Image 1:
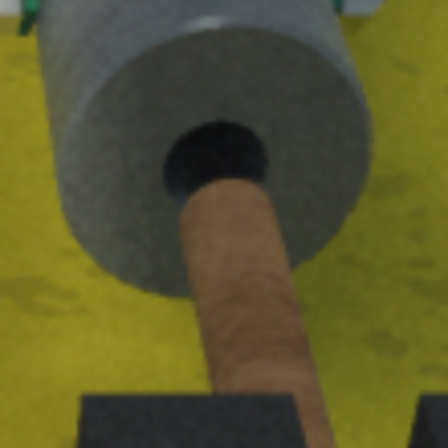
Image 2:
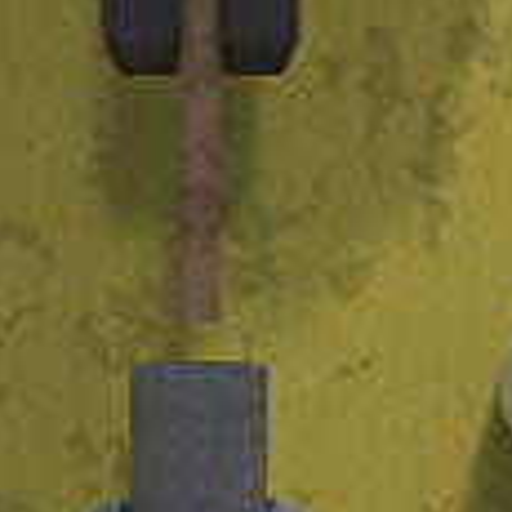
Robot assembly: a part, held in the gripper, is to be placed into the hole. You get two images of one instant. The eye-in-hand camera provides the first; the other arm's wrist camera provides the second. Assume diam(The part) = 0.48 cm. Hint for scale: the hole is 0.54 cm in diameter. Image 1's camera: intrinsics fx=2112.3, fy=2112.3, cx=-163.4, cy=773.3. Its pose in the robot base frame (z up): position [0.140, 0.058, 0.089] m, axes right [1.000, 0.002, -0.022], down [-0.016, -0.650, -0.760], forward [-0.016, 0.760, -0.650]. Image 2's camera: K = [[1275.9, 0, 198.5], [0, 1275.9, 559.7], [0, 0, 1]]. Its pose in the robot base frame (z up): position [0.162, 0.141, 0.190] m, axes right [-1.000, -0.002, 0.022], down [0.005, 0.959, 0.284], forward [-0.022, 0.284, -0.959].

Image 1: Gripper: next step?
It's lined up and straight, so slide it straight in.
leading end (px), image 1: (226, 221)
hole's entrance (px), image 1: (215, 169)
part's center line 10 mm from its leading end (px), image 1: (252, 335)
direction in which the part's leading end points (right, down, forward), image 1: [0.01, -0.71, 0.70]
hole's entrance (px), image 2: (199, 363)
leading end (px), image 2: (198, 322)
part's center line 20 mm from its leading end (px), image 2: (199, 141)
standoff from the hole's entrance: 4.7 mm
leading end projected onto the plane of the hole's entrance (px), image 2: (198, 363)
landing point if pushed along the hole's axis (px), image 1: (214, 174)
